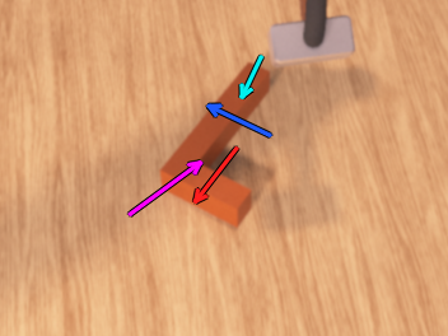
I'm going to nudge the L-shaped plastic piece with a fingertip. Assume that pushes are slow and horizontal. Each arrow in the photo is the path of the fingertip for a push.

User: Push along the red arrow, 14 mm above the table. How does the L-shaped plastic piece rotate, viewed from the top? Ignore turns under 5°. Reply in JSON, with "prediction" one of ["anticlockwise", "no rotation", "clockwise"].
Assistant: {"prediction": "clockwise"}
